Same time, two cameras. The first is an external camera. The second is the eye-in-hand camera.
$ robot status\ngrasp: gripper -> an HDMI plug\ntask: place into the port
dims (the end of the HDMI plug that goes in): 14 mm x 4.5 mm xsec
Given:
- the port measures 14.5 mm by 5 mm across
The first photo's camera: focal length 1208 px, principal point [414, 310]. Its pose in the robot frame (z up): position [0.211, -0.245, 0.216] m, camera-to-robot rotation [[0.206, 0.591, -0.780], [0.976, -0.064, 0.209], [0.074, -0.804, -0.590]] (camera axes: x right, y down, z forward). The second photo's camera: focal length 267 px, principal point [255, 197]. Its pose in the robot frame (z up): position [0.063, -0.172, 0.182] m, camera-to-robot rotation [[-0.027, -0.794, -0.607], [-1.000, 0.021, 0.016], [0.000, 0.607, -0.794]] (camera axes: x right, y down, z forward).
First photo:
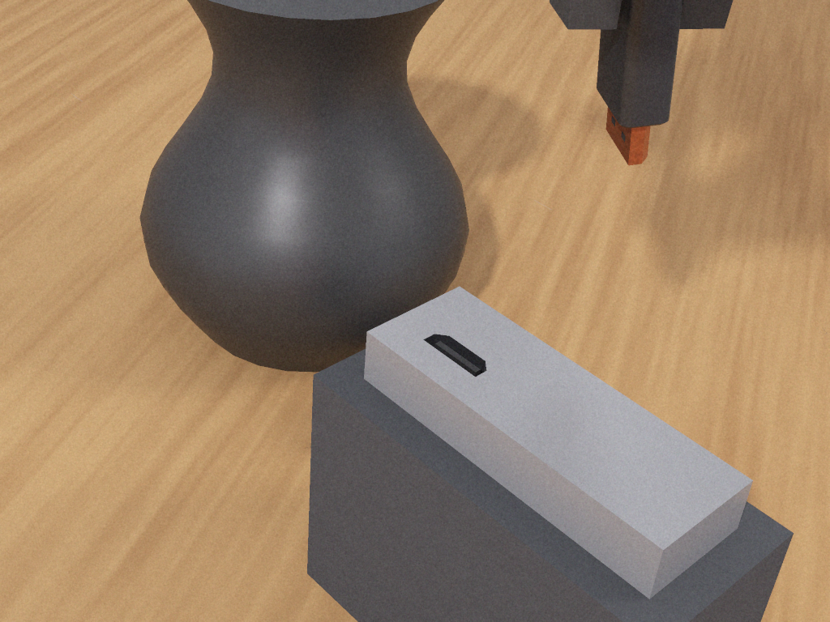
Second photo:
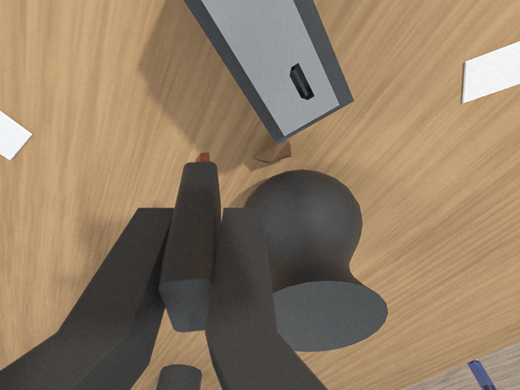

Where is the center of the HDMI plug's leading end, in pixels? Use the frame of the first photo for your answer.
[627, 146]
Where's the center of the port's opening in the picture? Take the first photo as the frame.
[458, 353]
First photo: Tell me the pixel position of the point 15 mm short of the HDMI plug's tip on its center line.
[634, 77]
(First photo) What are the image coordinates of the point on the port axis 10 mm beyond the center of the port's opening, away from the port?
[463, 311]
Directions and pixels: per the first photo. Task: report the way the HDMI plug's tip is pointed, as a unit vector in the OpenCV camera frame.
[0.03, 0.79, 0.62]
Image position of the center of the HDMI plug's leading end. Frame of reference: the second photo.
[204, 171]
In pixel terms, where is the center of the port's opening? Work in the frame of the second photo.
[301, 83]
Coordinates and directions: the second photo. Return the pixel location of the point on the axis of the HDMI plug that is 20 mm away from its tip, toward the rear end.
[201, 208]
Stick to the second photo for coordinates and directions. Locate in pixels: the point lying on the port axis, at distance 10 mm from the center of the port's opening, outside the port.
[304, 91]
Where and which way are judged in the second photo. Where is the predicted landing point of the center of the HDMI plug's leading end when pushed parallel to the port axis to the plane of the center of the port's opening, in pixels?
[216, 130]
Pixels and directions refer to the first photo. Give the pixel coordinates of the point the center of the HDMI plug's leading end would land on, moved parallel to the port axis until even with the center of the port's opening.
[599, 287]
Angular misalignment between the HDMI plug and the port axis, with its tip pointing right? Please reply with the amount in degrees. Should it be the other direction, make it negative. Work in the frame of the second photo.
-6
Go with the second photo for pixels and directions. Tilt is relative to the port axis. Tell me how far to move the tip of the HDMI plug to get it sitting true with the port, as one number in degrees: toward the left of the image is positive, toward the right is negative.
-6°
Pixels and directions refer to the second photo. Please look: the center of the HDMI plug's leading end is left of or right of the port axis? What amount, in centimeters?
3.5 cm left
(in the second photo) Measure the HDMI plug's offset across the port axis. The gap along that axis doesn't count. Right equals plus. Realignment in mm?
35 mm
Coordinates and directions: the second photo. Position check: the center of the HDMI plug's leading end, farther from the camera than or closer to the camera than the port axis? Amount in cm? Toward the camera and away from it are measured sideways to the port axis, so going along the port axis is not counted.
1.9 cm farther
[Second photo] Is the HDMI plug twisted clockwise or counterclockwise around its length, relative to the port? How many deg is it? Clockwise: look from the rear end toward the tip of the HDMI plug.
32 degrees clockwise
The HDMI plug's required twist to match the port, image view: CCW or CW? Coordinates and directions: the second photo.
CCW
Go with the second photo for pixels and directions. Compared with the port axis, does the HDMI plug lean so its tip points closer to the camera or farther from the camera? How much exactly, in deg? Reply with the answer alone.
1 degree farther
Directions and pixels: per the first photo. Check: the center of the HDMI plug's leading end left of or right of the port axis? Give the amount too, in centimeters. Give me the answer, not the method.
2.6 cm right
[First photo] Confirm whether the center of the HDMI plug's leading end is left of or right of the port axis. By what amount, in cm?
2.6 cm right
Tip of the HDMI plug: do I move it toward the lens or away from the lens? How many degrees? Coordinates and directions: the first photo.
Toward the lens, 3°
